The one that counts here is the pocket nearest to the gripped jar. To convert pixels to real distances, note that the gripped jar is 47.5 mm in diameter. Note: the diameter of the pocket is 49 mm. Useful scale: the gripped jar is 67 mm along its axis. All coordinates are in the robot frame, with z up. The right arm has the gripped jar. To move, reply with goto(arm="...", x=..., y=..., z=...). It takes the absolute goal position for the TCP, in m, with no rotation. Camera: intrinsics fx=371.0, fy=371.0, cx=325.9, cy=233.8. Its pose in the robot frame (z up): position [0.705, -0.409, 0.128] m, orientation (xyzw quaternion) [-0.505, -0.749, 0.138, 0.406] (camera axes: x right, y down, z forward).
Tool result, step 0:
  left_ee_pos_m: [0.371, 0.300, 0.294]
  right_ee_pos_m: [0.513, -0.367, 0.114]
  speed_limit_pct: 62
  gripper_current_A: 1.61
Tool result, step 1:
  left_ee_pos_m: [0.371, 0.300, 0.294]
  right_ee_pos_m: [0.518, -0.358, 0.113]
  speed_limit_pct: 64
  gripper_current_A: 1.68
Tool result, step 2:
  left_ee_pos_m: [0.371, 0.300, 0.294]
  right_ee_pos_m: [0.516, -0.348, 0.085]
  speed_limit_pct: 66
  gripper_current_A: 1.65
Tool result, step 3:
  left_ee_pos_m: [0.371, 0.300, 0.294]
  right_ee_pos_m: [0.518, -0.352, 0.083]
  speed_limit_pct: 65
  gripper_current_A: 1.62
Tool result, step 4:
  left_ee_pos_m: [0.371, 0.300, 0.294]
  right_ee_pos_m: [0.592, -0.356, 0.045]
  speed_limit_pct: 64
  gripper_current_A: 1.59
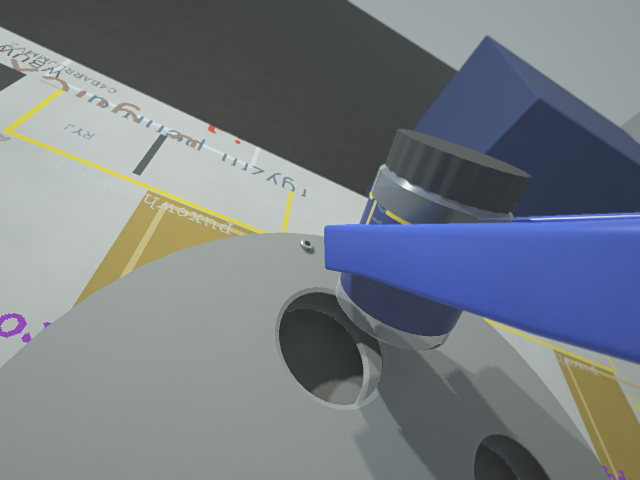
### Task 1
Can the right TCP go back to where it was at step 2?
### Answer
goto(arm="right", x=0.516, y=-0.348, z=0.085)
